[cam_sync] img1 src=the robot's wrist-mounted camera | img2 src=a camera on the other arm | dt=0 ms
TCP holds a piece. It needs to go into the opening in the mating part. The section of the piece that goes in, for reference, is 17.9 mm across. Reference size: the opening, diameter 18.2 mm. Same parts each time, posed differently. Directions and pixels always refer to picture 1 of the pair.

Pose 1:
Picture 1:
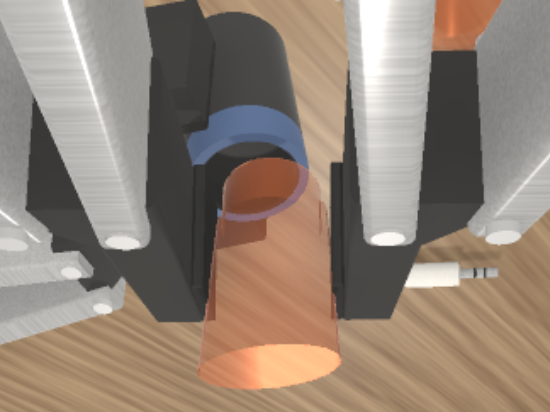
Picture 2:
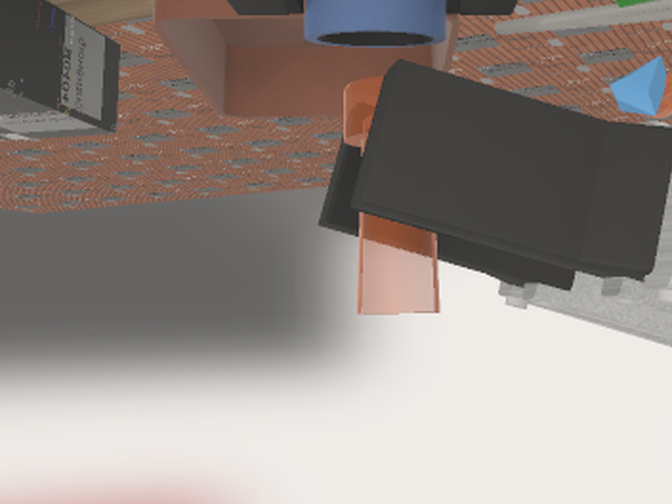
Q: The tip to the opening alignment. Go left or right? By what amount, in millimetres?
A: Left, 4 mm
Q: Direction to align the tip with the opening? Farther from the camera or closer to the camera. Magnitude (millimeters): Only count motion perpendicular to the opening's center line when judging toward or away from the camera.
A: Farther, 4 mm
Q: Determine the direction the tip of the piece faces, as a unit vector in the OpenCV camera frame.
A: [0.00, -0.89, 0.46]
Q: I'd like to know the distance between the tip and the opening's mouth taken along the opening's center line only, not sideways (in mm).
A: 8 mm

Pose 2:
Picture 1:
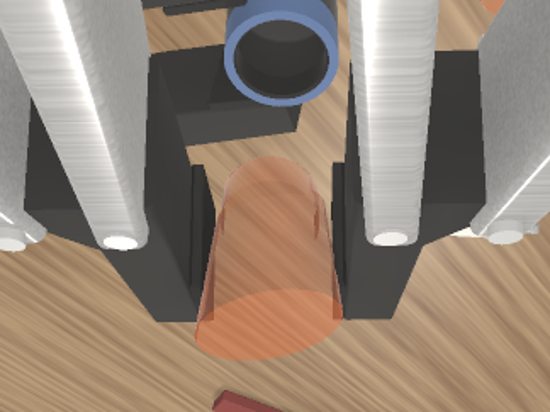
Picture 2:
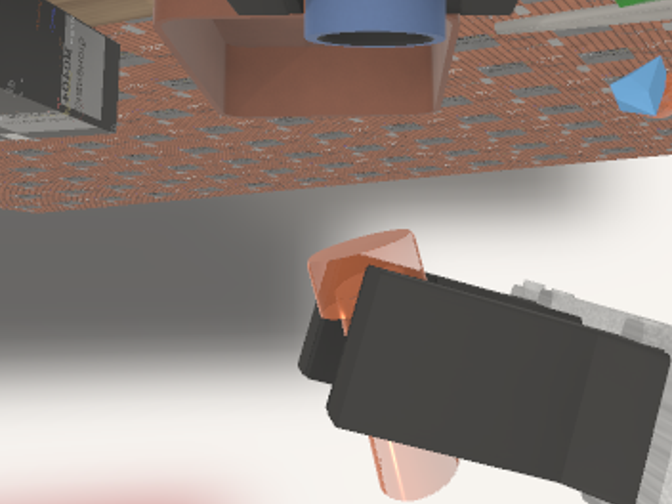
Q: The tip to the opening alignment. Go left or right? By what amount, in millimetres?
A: Right, 1 mm
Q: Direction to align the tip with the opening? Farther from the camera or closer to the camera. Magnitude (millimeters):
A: Closer, 3 mm
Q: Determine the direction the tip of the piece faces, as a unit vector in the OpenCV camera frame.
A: [-0.01, -0.72, 0.70]
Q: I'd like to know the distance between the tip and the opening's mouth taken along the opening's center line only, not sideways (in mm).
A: 33 mm

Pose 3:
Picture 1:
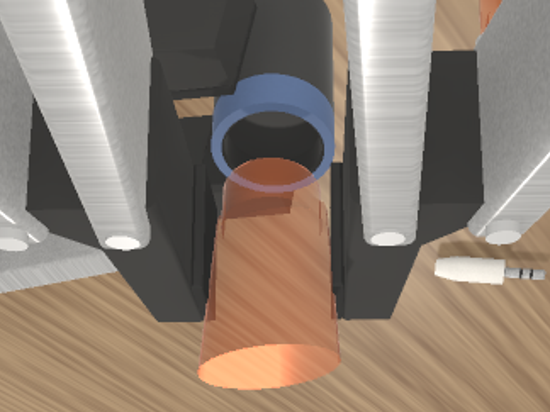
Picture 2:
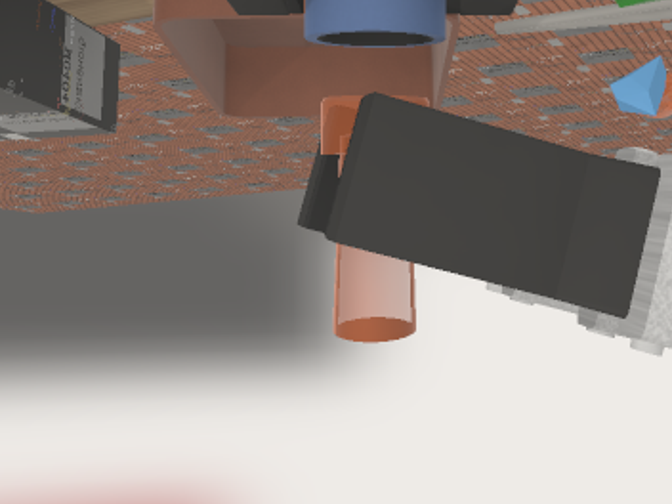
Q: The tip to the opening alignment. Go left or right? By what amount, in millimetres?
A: 0 mm
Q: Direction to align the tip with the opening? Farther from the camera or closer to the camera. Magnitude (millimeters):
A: 0 mm
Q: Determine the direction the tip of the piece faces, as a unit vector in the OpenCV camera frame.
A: [0.00, -0.89, 0.46]
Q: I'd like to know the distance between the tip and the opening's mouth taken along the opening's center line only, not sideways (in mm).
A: 10 mm

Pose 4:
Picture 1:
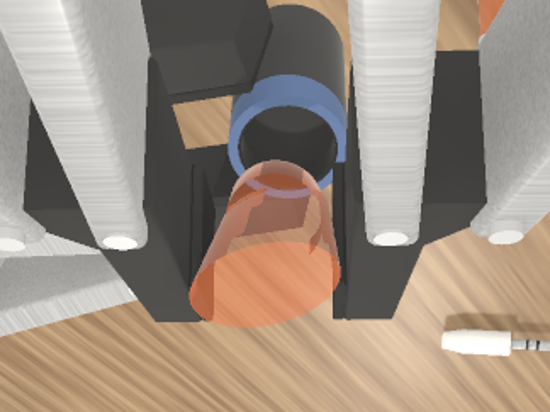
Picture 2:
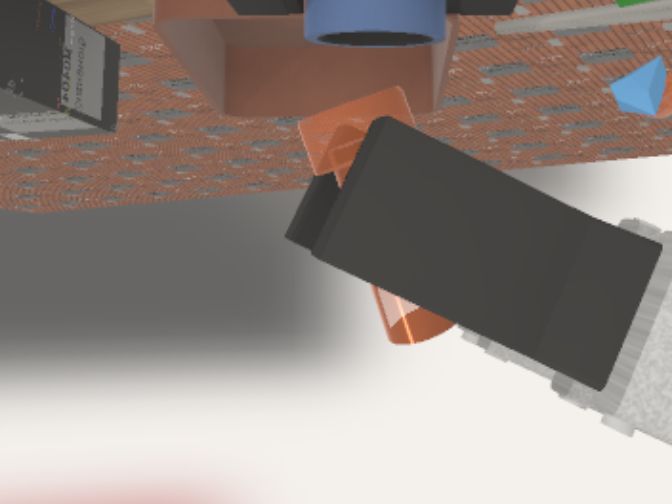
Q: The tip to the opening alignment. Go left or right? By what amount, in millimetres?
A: Right, 2 mm
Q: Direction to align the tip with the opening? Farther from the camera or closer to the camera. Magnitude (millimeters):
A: Closer, 5 mm
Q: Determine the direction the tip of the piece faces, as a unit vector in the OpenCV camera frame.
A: [0.04, -0.53, 0.85]
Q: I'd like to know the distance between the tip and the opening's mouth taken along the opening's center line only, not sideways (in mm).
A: 11 mm

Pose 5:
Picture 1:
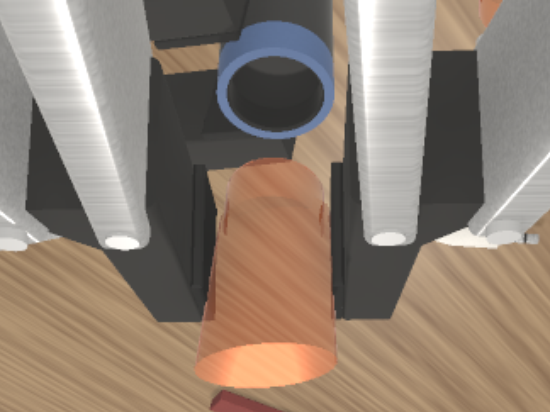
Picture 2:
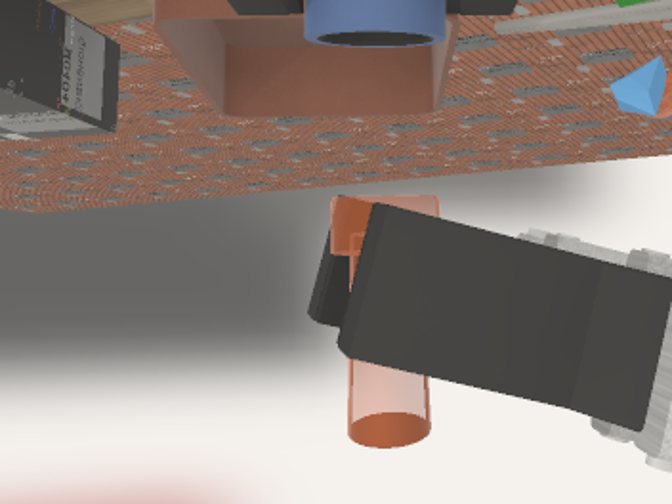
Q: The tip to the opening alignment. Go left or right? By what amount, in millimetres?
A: 0 mm
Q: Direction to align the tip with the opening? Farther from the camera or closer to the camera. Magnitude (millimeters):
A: Farther, 2 mm
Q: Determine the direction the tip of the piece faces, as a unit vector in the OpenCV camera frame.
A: [0.04, -0.88, 0.47]
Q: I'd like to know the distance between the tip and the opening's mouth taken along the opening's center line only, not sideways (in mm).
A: 26 mm

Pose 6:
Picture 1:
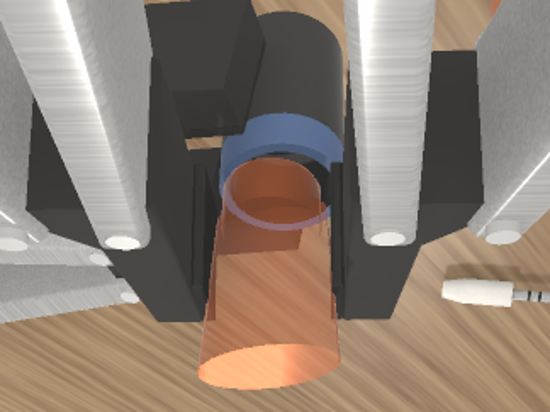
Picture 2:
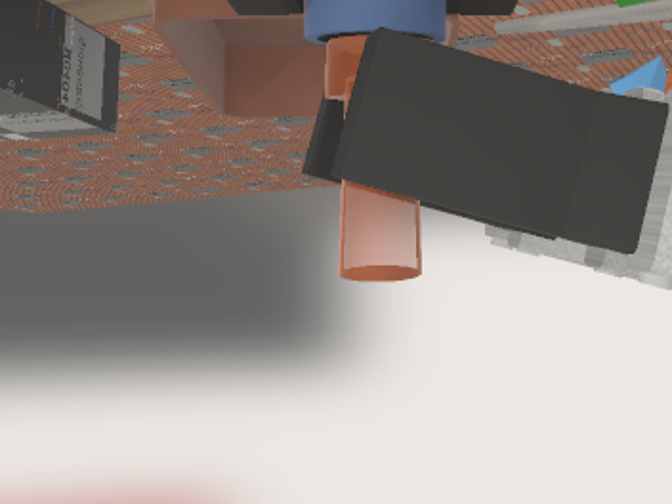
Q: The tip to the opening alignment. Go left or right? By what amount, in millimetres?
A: Right, 2 mm
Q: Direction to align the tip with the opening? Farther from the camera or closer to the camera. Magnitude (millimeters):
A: 0 mm
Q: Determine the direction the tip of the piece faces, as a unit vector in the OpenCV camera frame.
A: [0.00, -0.89, 0.46]
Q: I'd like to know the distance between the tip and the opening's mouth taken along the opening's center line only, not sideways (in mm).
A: 1 mm
